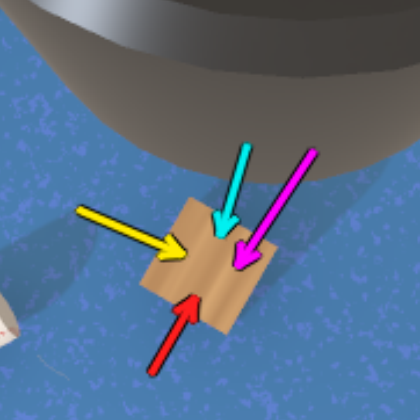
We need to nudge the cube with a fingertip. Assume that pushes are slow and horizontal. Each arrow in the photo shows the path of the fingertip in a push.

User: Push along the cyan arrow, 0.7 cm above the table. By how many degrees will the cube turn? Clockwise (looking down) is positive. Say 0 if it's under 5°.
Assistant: 0

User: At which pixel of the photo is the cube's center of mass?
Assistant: [210, 267]
